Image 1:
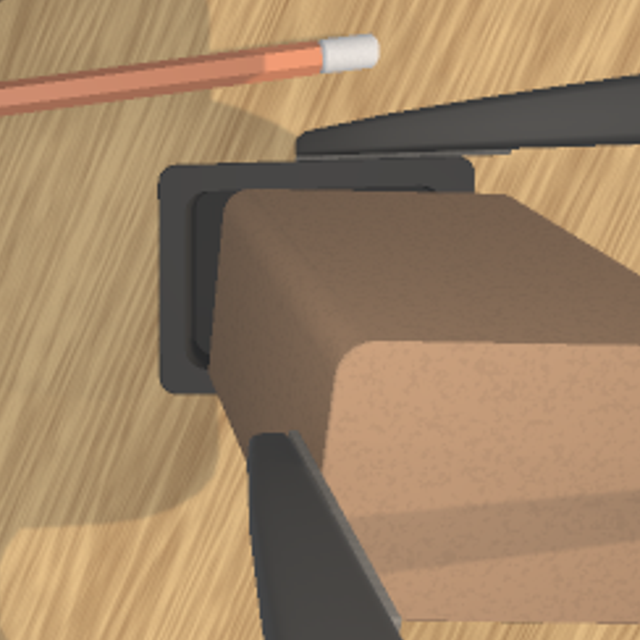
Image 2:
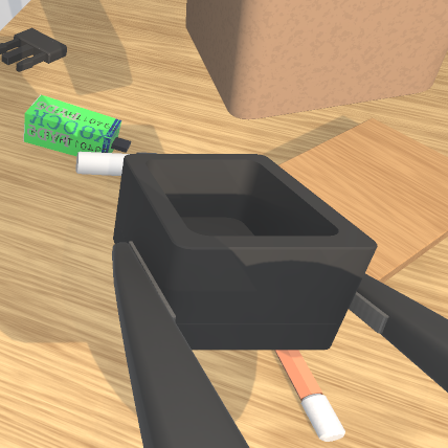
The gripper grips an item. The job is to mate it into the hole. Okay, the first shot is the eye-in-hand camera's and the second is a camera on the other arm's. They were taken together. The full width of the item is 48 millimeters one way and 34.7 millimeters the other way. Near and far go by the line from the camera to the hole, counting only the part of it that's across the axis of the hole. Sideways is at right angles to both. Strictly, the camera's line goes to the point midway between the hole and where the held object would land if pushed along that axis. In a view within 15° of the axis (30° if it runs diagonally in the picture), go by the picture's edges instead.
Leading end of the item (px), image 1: [360, 295]
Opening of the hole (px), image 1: [309, 280]
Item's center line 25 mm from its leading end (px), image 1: [407, 348]
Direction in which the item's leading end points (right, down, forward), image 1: [-0.01, -0.40, 0.92]
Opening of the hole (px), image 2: [228, 191]
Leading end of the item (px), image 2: [288, 49]
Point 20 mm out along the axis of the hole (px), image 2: [247, 118]
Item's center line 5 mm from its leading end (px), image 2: [292, 26]
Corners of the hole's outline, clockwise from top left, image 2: [142, 159], [254, 159], [347, 236], [192, 236]
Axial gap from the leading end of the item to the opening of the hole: 37.6 mm
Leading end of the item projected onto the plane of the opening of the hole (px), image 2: [243, 205]
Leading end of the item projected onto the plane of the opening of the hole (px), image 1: [355, 277]

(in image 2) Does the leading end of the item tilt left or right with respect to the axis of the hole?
Right

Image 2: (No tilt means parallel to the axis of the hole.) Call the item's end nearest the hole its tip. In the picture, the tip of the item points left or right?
right

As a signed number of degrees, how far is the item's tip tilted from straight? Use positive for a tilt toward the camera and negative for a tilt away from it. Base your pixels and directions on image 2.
-19°

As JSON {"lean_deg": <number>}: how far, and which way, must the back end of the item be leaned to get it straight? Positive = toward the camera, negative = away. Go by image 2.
{"lean_deg": -19}

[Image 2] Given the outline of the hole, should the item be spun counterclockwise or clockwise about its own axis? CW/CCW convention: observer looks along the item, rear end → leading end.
Counterclockwise

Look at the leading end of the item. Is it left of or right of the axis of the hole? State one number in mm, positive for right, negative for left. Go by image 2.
4.4

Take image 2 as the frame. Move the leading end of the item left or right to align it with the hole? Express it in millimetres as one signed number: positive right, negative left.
-4.4

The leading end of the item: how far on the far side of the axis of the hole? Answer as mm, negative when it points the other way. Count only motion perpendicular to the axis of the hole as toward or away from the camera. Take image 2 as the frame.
-7.4
